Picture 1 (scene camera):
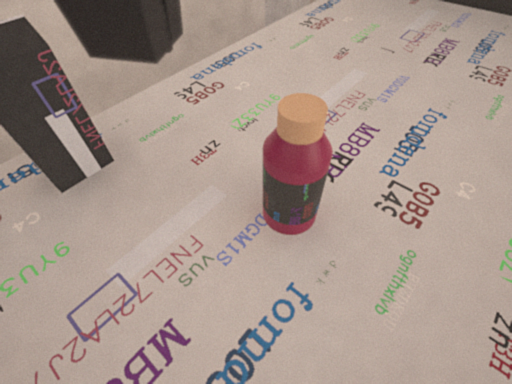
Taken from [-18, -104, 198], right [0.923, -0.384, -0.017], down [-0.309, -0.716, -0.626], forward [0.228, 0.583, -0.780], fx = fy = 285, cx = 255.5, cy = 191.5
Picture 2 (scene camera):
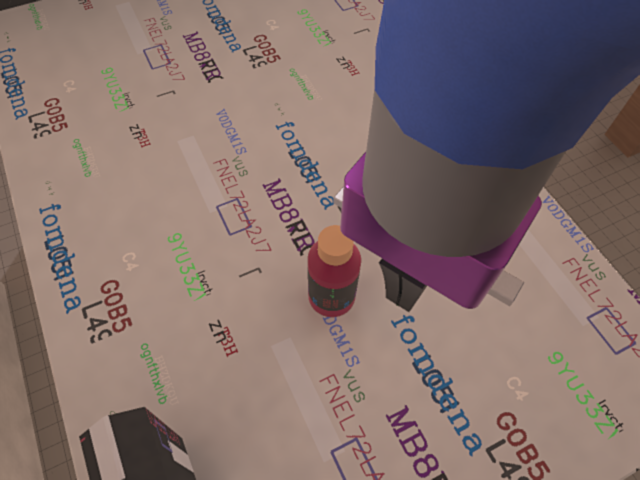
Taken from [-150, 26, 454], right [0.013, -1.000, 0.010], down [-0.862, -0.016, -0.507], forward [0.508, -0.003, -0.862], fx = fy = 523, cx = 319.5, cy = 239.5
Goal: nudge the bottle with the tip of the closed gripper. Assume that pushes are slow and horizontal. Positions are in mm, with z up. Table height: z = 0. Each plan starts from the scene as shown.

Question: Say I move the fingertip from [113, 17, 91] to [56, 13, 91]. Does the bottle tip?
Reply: Yes

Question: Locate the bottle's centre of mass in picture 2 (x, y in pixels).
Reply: [333, 273]

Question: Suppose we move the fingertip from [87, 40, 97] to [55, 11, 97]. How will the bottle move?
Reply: It starts to tip over.
